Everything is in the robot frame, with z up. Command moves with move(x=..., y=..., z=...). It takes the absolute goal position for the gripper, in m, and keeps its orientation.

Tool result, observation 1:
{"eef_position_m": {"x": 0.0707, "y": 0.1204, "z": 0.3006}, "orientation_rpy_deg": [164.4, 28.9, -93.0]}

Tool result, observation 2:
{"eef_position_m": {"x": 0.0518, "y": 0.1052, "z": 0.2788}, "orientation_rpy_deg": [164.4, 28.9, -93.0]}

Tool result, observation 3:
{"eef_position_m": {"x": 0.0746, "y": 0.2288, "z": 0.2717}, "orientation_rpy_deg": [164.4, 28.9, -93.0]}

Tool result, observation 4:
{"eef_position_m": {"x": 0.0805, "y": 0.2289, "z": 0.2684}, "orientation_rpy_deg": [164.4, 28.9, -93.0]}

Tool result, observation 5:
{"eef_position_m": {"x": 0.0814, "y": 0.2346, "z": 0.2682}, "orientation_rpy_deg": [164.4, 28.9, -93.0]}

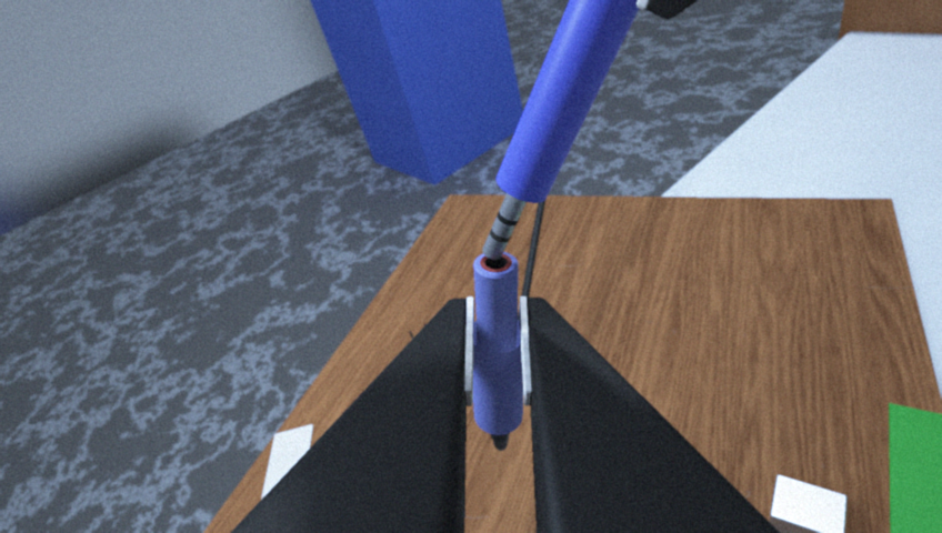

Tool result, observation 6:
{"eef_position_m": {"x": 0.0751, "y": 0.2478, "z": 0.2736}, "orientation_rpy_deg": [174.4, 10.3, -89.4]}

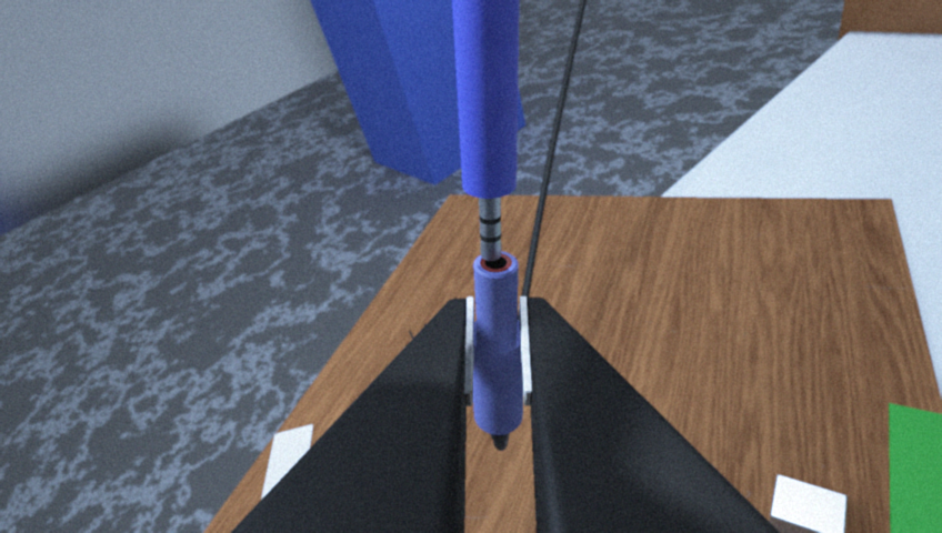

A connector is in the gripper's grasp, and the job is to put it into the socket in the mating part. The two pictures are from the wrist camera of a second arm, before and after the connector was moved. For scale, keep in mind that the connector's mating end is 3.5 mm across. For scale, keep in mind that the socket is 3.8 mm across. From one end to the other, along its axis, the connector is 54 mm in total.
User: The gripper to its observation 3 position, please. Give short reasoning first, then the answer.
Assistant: Now at {"x": 0.0751, "y": 0.2478, "z": 0.2736}
Move by {"x": -0.0005, "y": -0.0190, "z": -0.0019}
x: 0.0751 - 0.0005 = 0.0746
y: 0.2478 - 0.0190 = 0.2288
z: 0.2736 - 0.0019 = 0.2717
So: move(x=0.0746, y=0.2288, z=0.2717)
